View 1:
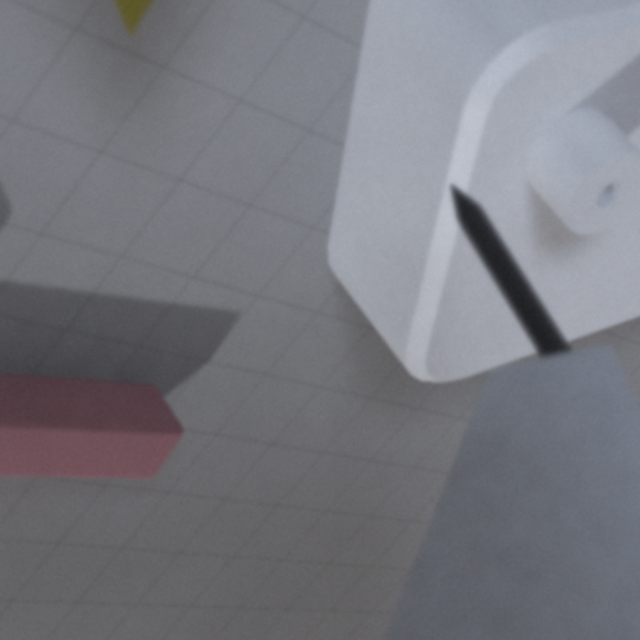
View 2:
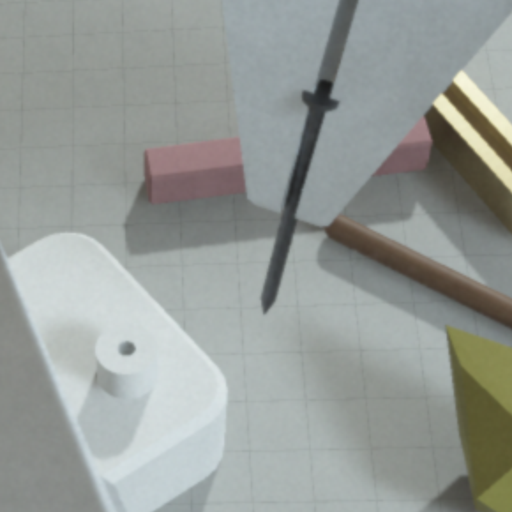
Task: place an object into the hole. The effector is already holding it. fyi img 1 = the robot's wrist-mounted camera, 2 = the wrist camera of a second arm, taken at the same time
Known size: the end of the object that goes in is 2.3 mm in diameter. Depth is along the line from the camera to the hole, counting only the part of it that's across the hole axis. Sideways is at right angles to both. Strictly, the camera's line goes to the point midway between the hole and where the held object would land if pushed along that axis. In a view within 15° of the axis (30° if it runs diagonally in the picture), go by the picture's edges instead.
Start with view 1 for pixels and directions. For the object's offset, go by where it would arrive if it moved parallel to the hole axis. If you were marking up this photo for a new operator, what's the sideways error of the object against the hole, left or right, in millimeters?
Left, 9.4 mm

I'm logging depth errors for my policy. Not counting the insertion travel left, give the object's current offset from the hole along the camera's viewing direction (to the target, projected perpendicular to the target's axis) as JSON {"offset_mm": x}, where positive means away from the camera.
{"offset_mm": -18.8}

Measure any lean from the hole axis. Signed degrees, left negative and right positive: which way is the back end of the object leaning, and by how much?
-6°

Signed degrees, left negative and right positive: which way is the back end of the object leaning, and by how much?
-6°

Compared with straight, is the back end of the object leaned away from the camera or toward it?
Toward the camera

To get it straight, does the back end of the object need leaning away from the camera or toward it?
Away from the camera

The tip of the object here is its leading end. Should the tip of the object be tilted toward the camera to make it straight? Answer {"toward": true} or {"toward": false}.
{"toward": true}
